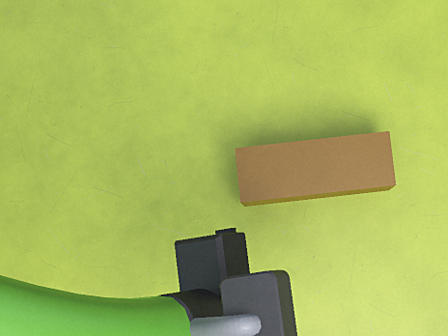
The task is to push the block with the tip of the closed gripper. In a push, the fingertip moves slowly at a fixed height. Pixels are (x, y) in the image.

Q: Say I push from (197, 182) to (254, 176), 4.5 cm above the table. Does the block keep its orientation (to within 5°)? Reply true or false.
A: true

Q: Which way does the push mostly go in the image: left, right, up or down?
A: right
